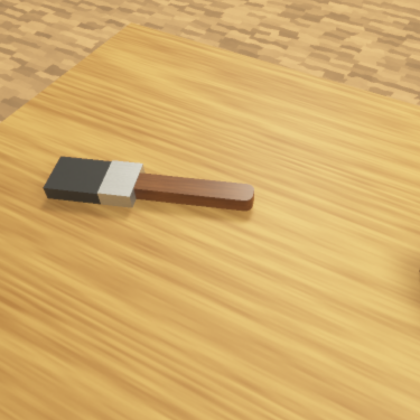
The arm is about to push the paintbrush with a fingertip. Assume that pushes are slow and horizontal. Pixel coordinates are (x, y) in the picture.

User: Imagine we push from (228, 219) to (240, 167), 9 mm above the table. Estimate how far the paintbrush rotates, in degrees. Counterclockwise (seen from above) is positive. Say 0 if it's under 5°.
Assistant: 23
